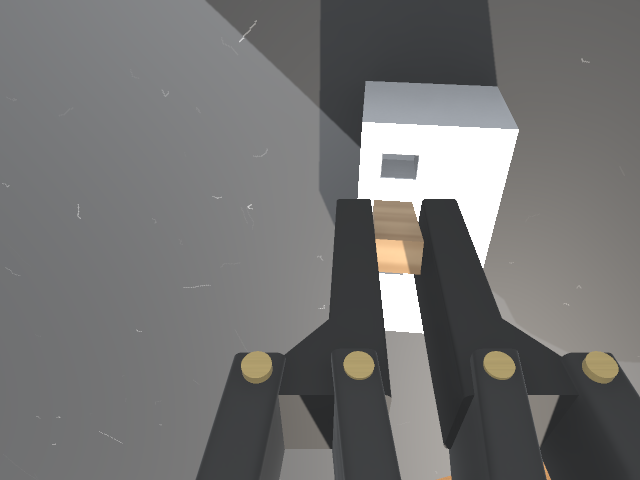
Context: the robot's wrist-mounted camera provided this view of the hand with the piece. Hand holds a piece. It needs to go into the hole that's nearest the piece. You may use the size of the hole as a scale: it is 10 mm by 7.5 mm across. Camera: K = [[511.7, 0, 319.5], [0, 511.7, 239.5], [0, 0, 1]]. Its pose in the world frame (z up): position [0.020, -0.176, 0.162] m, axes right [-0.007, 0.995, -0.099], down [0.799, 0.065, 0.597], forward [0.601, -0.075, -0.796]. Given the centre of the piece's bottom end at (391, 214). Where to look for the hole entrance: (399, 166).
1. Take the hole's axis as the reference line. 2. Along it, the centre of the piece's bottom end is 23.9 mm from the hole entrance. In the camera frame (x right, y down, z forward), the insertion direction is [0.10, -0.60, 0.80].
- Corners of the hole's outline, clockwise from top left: (382, 153), (418, 155), (415, 179), (380, 177)
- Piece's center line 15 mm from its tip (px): (394, 234)
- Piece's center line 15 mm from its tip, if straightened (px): (392, 251)
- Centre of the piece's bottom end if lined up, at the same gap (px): (401, 213)
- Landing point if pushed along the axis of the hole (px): (390, 167)
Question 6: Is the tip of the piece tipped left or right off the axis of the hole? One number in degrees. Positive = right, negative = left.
-2
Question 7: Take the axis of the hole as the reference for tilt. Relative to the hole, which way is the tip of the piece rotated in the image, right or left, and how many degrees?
Left, 2 degrees
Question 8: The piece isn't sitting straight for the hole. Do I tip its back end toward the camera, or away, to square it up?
Away
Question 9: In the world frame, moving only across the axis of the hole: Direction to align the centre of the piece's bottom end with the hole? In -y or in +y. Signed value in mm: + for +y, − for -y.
2
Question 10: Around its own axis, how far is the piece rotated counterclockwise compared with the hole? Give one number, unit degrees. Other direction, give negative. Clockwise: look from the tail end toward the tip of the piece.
0
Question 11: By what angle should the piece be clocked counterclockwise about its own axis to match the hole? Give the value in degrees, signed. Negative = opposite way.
0
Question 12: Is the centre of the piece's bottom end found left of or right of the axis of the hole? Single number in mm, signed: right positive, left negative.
-2
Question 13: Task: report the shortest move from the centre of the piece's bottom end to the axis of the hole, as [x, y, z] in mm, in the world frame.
[-0.4, 2.4, 0.0]
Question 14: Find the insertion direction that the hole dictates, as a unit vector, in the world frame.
[0.00, 0.00, -1.00]
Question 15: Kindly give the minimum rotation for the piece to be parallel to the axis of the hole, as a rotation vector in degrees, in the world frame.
[0, 16, 0]
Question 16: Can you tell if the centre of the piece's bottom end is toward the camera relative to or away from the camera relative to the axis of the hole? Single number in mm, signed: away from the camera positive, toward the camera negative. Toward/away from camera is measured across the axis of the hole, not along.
0
